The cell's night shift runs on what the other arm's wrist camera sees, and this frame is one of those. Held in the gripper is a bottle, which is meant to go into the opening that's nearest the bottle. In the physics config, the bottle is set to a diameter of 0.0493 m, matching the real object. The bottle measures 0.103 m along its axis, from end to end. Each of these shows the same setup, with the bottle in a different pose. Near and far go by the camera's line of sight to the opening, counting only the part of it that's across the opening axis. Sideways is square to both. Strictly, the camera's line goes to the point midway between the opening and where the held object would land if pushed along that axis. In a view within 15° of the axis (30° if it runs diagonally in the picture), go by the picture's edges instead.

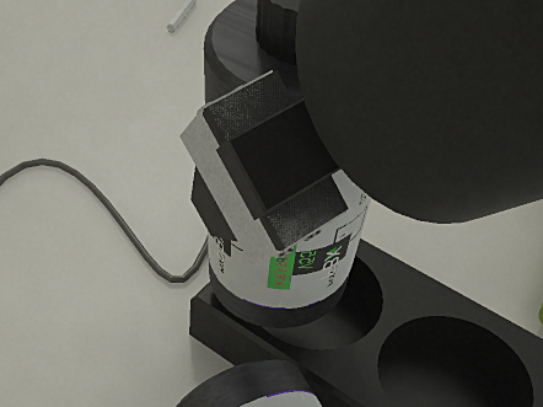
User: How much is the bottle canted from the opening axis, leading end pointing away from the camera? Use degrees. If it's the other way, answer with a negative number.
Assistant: 3
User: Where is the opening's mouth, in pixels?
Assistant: [312, 291]
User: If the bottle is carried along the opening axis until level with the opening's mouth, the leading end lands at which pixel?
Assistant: [273, 288]

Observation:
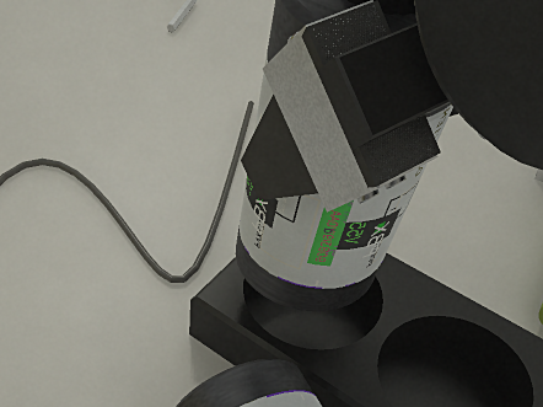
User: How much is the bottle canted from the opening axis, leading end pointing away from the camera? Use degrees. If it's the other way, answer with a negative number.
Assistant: -2
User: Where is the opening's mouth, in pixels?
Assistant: [312, 291]
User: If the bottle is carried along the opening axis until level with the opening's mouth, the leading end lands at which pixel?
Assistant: [296, 287]

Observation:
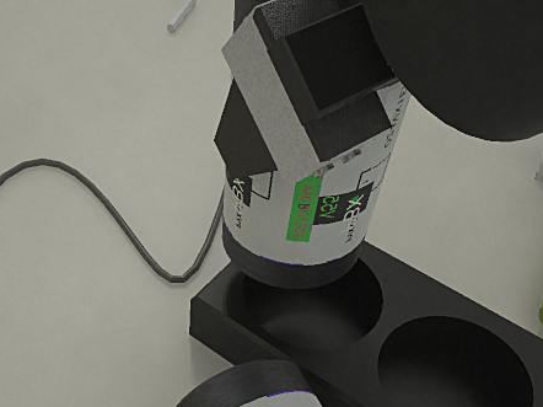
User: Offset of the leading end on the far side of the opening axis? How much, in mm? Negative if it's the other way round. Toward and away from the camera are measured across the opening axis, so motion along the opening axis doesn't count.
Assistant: 6.8
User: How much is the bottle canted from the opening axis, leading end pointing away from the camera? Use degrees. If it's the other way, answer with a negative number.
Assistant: -1
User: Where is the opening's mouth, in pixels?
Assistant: [312, 291]
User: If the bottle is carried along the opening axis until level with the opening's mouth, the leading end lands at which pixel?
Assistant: [283, 270]

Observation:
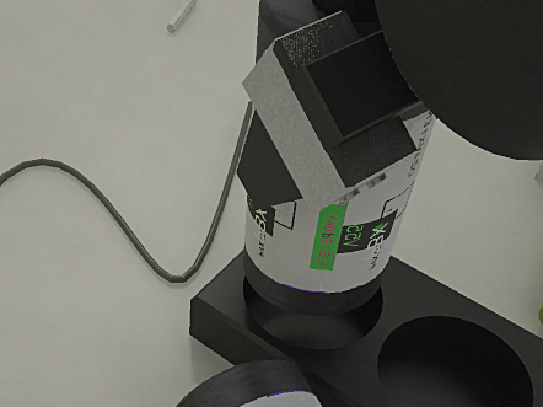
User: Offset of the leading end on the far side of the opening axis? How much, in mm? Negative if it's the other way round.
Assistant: 1.1
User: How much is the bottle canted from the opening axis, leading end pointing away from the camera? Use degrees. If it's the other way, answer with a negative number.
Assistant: -2
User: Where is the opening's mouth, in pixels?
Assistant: [312, 291]
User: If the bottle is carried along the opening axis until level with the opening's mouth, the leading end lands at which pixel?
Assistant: [305, 287]

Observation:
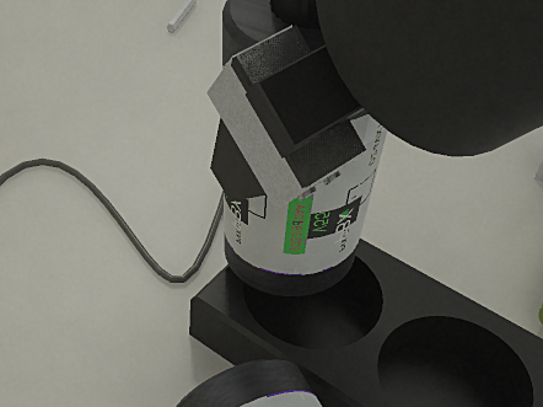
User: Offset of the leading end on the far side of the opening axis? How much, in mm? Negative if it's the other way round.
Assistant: 13.6
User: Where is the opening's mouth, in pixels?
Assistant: [312, 291]
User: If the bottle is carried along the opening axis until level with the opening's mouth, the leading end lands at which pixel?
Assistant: [286, 257]

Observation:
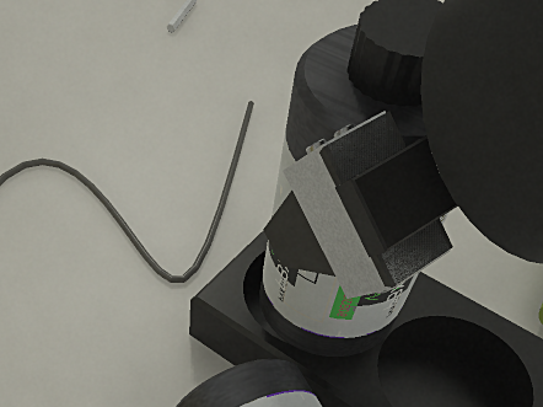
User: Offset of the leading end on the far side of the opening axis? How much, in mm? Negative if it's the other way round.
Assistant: -4.1
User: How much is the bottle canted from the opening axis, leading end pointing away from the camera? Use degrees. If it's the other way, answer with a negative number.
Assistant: 1
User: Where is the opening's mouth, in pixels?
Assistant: [312, 291]
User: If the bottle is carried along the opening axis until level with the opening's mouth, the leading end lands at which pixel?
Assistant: [325, 304]

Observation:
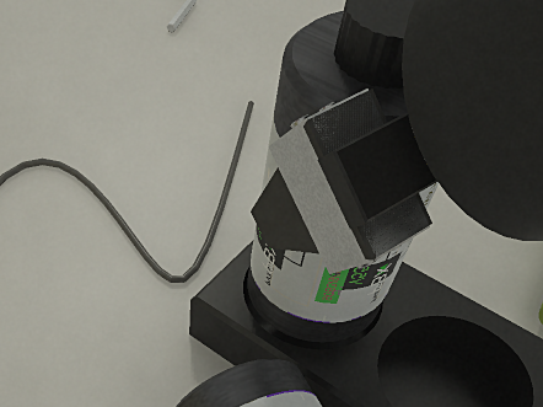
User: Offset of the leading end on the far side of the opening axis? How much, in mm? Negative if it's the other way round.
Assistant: 0.0
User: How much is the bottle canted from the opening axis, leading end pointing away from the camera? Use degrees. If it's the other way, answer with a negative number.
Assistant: 0
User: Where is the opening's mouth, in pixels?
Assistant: [312, 291]
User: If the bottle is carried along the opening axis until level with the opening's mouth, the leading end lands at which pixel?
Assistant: [312, 291]

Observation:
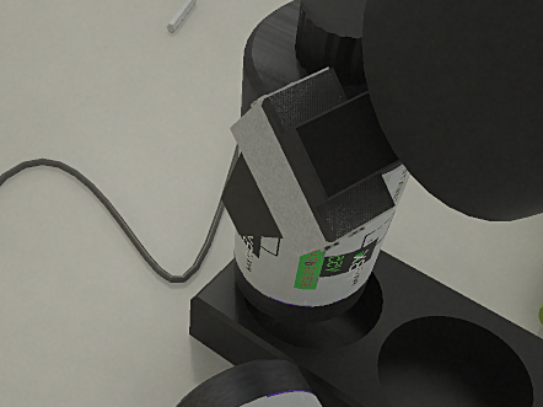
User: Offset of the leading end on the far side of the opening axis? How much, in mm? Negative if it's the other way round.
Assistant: 5.0
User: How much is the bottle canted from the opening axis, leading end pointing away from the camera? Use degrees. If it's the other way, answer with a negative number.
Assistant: 7
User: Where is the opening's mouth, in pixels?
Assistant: [312, 291]
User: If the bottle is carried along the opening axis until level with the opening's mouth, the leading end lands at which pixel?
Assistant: [297, 276]
